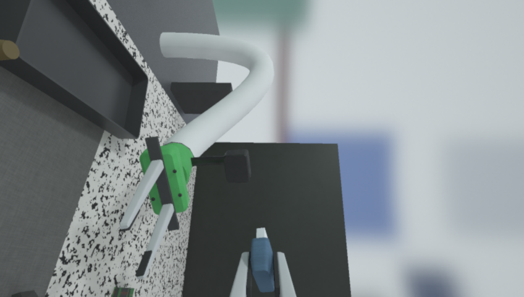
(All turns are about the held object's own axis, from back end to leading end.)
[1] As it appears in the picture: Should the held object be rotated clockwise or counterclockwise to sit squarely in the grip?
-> Clockwise
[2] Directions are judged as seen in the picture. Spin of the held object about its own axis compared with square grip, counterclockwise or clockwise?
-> Counterclockwise
